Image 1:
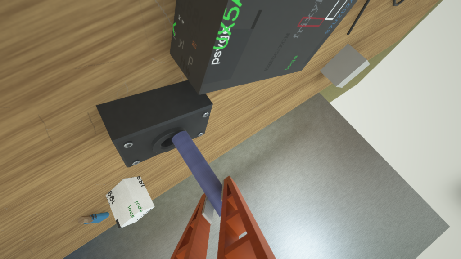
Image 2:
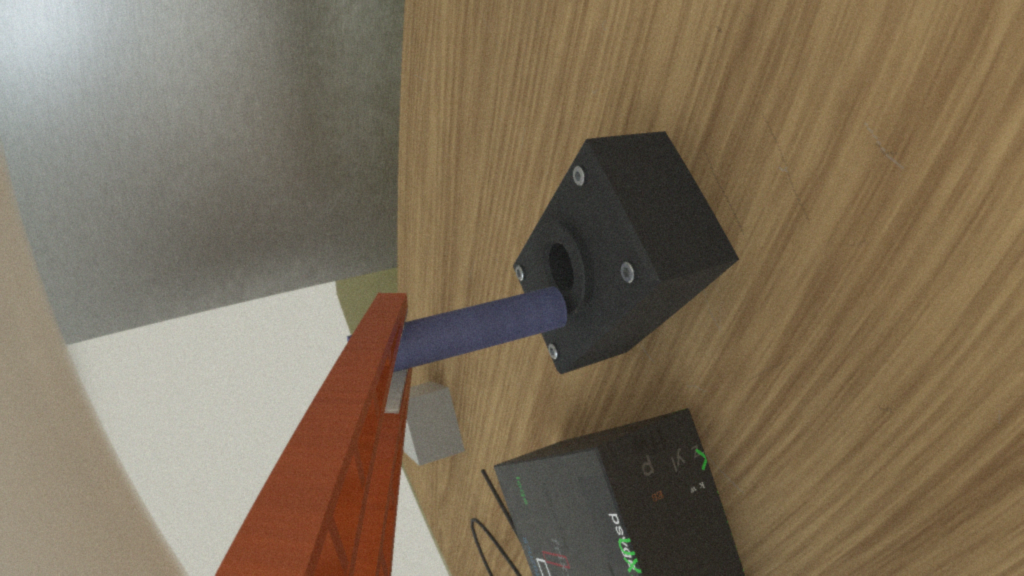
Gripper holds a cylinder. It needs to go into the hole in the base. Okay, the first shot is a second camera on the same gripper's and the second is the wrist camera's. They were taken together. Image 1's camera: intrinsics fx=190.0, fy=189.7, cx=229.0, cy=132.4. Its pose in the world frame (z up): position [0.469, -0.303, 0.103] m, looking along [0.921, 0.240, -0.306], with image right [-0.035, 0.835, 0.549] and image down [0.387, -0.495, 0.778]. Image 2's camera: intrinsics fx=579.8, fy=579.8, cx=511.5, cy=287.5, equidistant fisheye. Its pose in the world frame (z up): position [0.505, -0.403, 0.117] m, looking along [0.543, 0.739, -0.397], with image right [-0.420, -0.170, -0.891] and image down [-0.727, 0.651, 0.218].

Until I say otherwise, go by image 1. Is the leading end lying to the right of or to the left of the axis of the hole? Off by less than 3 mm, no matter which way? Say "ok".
Right
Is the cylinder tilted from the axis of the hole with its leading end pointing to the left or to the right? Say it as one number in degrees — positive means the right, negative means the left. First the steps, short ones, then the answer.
Leading end at (179, 136)
30 mm back along its center line: (207, 180)
If it were straight, that would be at (206, 181)
The difference has a component of 1.9 px to the right
At about 1.94 px/mm, that's 1.9 / 1.94 = 1.0 mm
Its rear end leans asin(1.0 / 30) = 2° that way, so its leading end points to the left
So: -2
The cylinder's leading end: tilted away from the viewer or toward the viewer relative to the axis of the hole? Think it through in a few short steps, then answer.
If it were straight, the cylinder would be seen about 65° from end-on
It's seen about 67° from end-on
Its rear end leans 67 - 65 = 2° away from the viewer, so its leading end points toward the viewer
So: Toward
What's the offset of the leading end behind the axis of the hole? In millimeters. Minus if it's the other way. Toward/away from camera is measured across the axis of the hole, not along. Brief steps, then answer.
Image 1: leading end at (179, 136), hole at (171, 142)
Image 2: leading end at (556, 307), hole at (557, 268)
Let g be the gap along the axis, d the offset away from image 1's camera, and s the offset to the right in image 1
s ≈ 5.8 mm
In image 1 it looks -0.9 mm out along the axis: 0.91 g + 0.41 d - 0.01 s = -0.9
In image 2 it looks 8.7 mm across the axis (down is positive): -0.81 d + 0.59 s = 8.7
Solving: g = 2.0 mm, d = -6.5 mm
So: -6.5
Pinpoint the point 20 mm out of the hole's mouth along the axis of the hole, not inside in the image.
(187, 170)
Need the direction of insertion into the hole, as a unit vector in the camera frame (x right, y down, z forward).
[-0.55, -0.78, 0.31]
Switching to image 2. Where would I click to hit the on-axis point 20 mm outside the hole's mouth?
(479, 287)
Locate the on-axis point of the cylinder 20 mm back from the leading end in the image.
(477, 327)
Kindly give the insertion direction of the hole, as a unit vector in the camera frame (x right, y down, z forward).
[0.89, -0.22, 0.40]
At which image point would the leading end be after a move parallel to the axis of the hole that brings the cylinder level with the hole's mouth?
(564, 304)
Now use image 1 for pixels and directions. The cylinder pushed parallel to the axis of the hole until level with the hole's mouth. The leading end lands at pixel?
(177, 133)
